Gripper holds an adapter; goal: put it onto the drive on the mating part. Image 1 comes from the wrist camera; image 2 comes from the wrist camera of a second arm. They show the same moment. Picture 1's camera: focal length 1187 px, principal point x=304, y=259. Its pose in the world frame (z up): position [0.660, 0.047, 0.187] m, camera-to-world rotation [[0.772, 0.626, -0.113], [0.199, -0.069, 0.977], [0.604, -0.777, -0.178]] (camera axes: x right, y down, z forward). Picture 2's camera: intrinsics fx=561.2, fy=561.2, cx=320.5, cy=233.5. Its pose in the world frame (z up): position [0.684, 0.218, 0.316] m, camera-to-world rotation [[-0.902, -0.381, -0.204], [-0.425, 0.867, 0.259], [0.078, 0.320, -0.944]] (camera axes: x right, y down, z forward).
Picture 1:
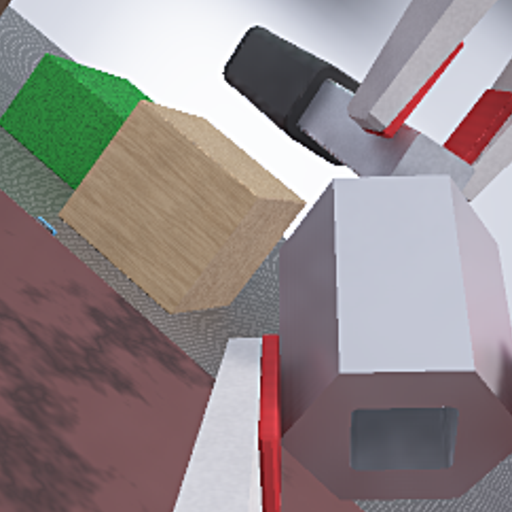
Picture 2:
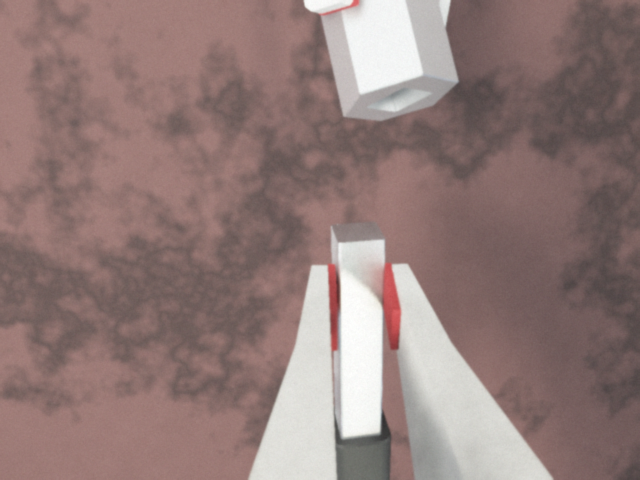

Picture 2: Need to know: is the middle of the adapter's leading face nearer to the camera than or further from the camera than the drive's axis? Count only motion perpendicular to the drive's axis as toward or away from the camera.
Further
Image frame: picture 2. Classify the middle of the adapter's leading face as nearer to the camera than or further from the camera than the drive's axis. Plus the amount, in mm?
13.1 mm further
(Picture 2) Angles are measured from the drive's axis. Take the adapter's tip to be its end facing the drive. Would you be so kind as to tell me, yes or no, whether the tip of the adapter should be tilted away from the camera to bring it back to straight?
Yes
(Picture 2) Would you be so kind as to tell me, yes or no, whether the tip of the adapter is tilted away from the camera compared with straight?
No
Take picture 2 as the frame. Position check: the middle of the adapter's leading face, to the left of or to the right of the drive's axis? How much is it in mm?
10.7 mm right
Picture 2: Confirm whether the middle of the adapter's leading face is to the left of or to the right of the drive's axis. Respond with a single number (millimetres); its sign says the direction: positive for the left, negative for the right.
-10.7
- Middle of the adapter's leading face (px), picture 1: x=388, y=245
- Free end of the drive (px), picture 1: x=428, y=181
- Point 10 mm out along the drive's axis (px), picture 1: x=447, y=195
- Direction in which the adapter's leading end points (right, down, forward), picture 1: [-0.01, -0.72, 0.69]
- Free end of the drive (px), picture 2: x=357, y=231
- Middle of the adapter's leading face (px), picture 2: x=399, y=100
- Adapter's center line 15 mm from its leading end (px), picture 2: x=387, y=47
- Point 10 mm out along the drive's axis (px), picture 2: x=357, y=196
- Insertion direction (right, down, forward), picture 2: [0.03, 0.92, 0.40]
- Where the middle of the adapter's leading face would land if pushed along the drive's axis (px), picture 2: x=396, y=214
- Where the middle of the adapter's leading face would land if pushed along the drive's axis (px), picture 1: x=333, y=192
